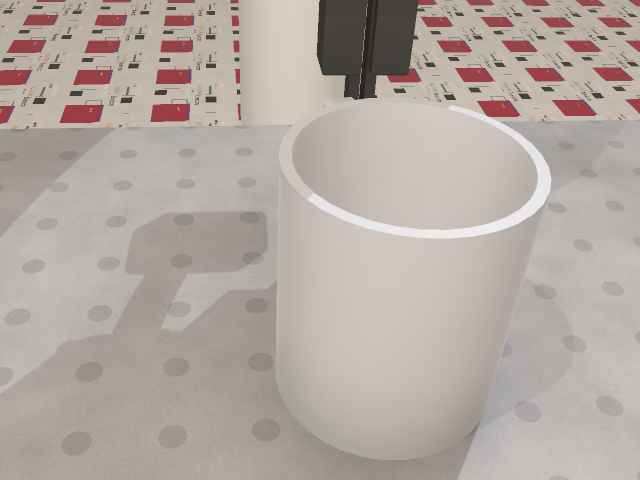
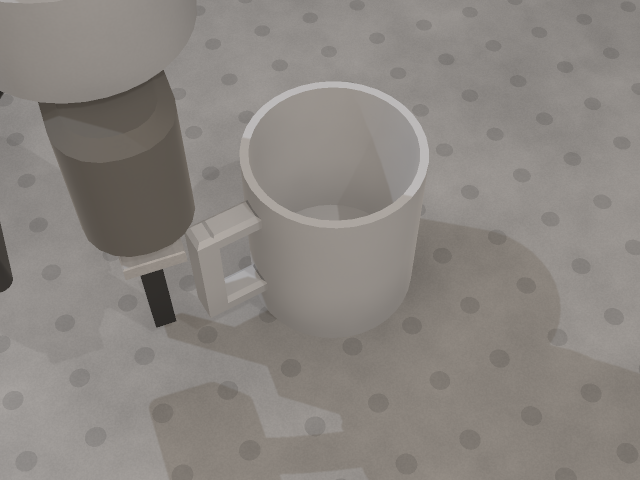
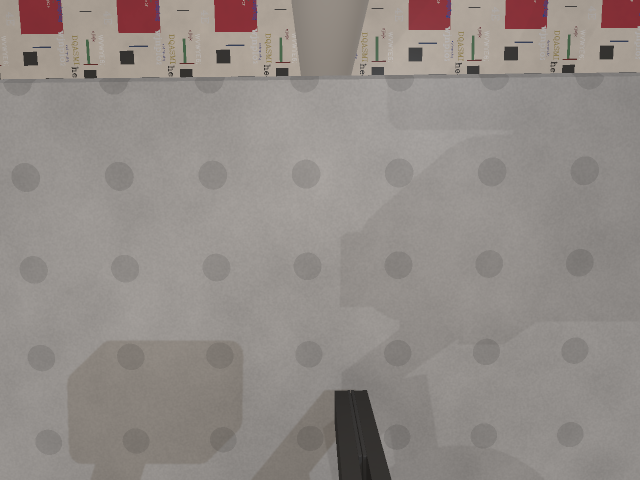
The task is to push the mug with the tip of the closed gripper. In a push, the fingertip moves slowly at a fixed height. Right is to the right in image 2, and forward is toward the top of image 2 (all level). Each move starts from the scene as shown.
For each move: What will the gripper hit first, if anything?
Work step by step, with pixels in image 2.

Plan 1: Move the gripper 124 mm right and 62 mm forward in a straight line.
Path of the gripper's tip: (163, 315) to (430, 204)
Height above the table: 6 mm to 6 mm
After 24 mm, a finger hits the mug at (211, 216).
Answer: The mug

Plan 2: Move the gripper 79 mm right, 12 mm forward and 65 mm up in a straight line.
Path of the gripper's tip: (163, 315) to (341, 209)
Height above the table: 6 mm to 71 mm
After 16 mm, a finger hits the mug at (192, 268).
Answer: The mug

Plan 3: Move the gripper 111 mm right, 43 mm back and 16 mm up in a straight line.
Path of the gripper's tip: (163, 315) to (420, 387)
Height above the table: 6 mm to 23 mm
After 16 mm, a finger hits the mug at (199, 299).
Answer: The mug
